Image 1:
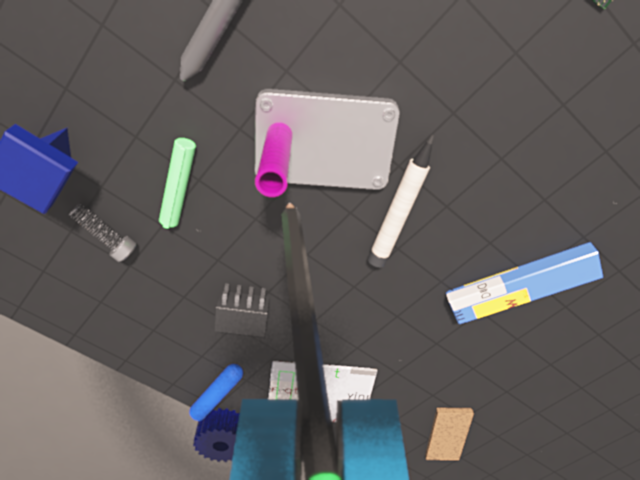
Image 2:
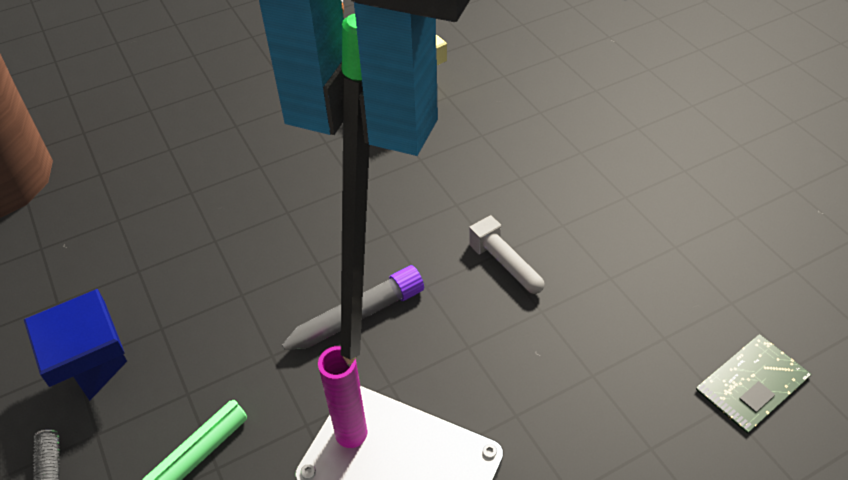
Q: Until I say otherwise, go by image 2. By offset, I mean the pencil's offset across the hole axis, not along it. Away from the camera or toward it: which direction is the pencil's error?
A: Toward the camera.
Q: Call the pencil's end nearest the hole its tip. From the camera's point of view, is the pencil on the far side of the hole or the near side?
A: The near side
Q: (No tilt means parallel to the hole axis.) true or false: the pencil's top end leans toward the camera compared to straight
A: true
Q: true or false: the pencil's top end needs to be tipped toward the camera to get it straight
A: false
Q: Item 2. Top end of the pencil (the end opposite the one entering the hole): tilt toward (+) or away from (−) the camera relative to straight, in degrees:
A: 2°
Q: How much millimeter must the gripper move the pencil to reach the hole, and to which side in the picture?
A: 4 mm to the left
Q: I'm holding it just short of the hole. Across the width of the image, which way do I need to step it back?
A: To the left.
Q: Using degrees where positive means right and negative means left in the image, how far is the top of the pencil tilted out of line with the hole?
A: 6°
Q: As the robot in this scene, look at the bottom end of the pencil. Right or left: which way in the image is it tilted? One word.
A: left
